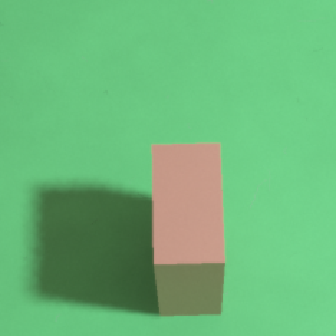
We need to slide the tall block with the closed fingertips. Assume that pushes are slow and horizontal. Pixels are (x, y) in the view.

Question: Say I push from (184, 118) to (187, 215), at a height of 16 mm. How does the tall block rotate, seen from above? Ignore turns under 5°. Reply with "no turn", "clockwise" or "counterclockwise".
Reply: no turn
